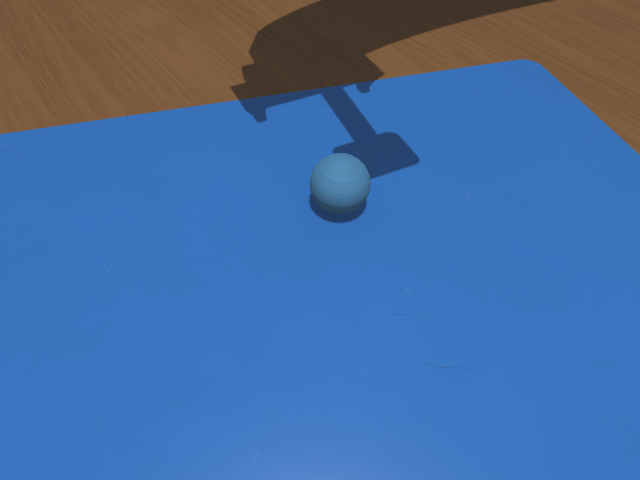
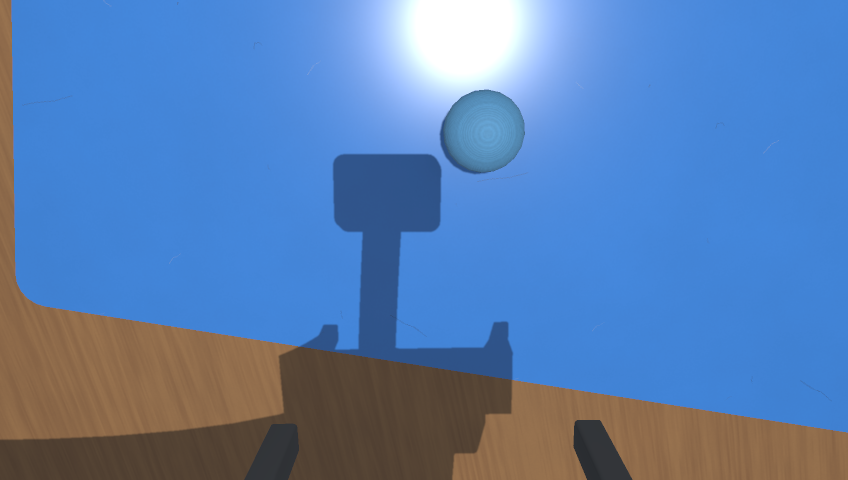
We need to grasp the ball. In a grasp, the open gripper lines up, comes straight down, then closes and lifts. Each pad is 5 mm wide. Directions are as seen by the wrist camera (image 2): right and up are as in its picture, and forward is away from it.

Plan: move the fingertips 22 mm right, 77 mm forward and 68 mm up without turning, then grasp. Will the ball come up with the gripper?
No

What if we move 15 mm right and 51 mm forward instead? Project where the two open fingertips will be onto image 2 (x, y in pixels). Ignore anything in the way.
(380, 381) and (577, 378)

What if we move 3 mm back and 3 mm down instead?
(295, 456) and (576, 453)

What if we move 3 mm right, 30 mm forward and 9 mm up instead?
(332, 370) and (554, 366)

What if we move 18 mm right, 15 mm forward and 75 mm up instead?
(380, 130) and (626, 125)
